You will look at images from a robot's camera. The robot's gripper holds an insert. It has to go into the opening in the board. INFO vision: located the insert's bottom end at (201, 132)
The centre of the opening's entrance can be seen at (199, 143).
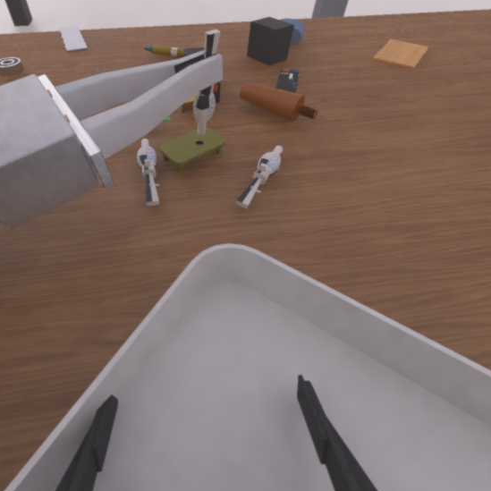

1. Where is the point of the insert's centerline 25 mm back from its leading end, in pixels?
(204, 106)

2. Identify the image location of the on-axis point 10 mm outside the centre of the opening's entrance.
(199, 133)

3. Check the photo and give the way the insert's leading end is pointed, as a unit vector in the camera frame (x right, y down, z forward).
[-0.07, 0.62, 0.78]

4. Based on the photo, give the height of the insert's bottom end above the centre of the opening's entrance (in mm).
12.1

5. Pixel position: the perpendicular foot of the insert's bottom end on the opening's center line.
(199, 131)

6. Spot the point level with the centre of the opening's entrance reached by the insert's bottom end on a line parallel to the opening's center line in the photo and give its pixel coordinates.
(200, 144)

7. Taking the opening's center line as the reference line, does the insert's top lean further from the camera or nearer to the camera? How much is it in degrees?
6° nearer

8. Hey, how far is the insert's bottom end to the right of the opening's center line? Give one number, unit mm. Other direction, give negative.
+1.2
